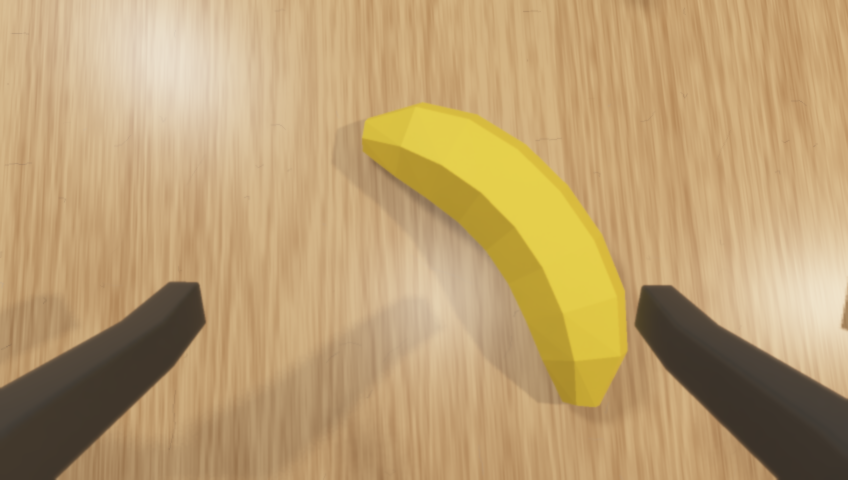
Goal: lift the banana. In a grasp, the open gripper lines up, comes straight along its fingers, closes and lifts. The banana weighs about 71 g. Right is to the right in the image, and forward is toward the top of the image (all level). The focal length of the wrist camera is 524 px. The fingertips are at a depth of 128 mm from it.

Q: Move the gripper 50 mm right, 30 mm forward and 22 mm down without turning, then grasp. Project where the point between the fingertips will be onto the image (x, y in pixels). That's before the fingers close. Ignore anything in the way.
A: [588, 203]

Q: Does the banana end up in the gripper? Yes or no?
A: No

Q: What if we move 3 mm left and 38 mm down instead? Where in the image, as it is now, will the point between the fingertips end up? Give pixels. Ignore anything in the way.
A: [411, 306]

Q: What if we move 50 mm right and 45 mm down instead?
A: [571, 307]

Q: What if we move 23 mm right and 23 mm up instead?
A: [535, 303]

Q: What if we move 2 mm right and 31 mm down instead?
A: [428, 306]

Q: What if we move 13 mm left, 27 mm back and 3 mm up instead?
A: [363, 422]

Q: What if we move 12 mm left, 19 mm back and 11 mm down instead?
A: [376, 380]
